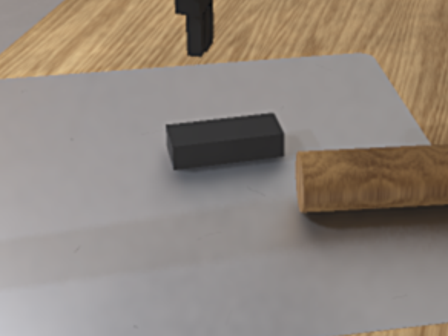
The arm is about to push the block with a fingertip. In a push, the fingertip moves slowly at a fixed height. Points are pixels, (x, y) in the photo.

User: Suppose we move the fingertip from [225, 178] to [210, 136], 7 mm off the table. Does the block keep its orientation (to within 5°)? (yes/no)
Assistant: no
